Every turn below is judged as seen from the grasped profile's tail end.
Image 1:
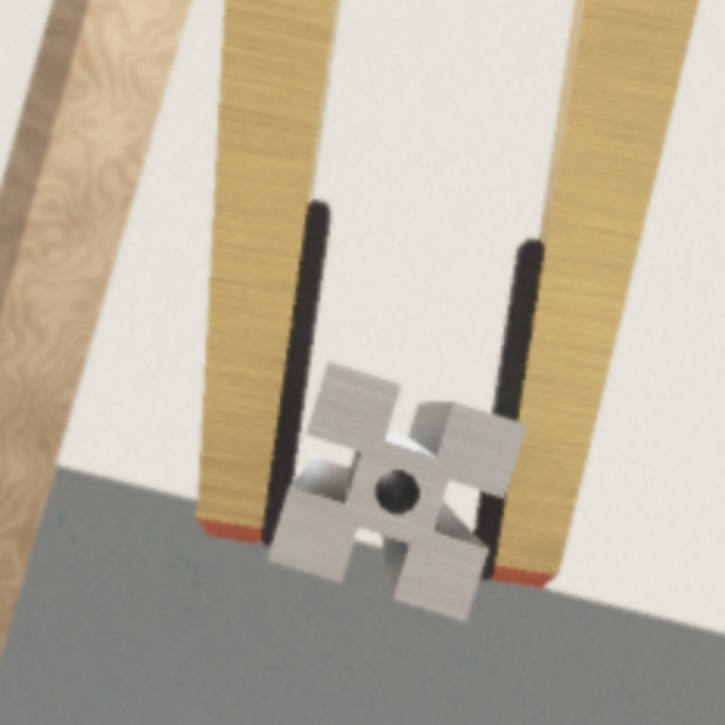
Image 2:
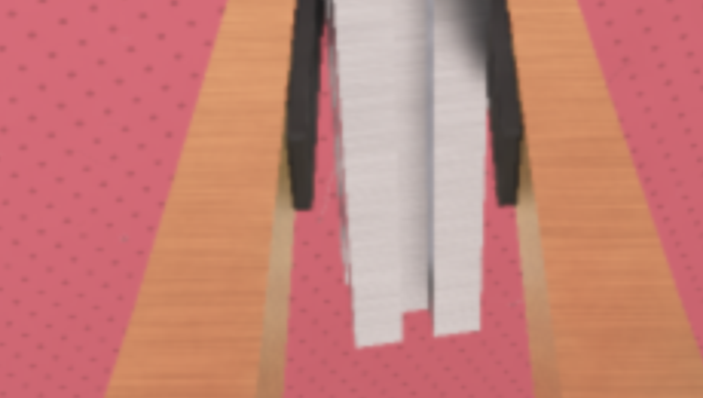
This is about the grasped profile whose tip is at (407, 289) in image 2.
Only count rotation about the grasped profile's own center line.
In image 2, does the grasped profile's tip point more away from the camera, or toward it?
away

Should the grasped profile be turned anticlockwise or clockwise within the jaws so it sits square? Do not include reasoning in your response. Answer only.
clockwise

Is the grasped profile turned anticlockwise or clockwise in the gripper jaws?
anticlockwise
